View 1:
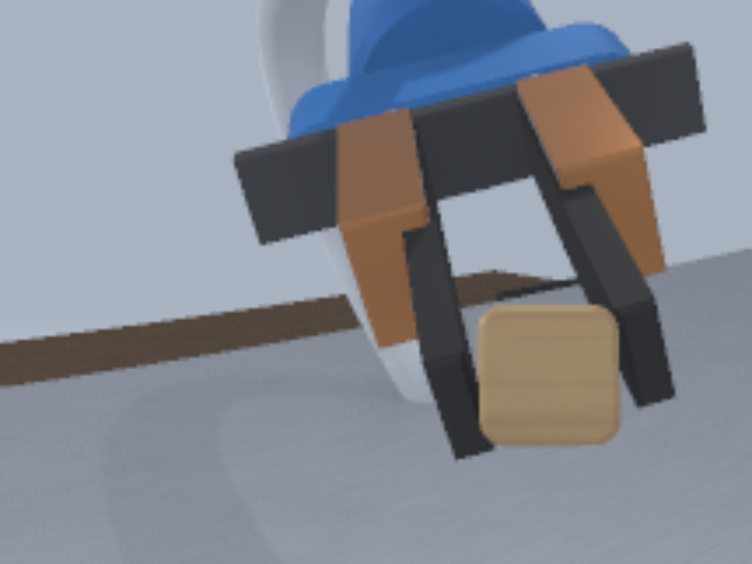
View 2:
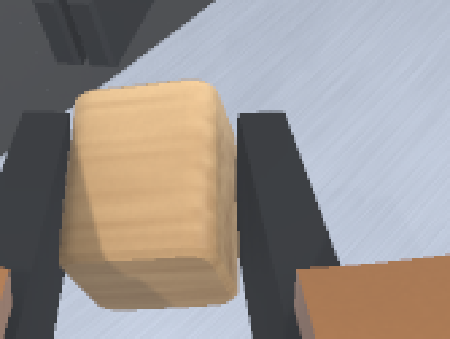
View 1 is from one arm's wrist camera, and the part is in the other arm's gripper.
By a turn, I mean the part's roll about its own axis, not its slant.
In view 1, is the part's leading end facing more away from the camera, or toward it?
toward
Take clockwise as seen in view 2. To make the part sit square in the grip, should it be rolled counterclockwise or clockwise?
clockwise
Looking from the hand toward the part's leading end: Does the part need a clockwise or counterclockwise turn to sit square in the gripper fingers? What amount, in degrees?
clockwise, 15.2°
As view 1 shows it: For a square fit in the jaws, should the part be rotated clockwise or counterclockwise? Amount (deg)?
counterclockwise, 15.2°
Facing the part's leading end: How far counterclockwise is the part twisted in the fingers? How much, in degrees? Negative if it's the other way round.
-15.2
